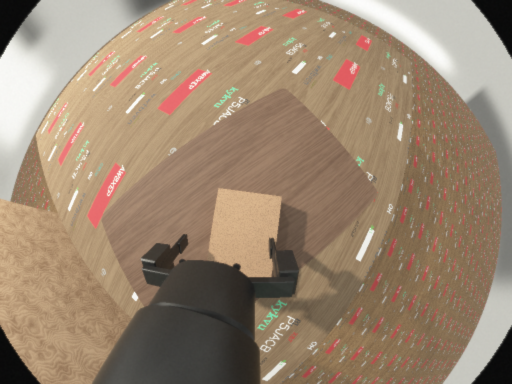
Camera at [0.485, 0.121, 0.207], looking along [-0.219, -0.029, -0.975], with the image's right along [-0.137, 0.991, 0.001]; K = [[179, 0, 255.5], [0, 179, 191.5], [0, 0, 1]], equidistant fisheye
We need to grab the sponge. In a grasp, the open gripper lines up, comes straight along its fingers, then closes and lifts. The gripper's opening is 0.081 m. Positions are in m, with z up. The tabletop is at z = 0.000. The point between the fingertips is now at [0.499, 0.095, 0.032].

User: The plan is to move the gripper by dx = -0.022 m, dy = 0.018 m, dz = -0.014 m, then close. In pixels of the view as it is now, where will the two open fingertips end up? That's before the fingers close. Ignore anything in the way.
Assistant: [211, 221] and [287, 223]

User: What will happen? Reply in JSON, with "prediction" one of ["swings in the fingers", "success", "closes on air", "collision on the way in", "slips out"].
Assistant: {"prediction": "success"}

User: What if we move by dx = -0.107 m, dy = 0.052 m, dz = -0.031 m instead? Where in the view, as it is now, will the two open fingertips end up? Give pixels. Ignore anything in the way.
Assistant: [253, 158] and [316, 160]

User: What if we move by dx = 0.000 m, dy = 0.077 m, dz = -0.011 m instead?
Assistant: [263, 251] and [336, 248]

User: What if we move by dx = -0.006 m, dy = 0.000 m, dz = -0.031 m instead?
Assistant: [198, 233] and [267, 235]

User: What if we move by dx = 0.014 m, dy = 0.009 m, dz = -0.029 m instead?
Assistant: [202, 251] and [272, 254]

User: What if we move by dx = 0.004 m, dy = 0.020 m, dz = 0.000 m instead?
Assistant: [205, 246] and [288, 248]

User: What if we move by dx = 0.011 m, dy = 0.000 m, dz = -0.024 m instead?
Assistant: [194, 247] and [265, 251]
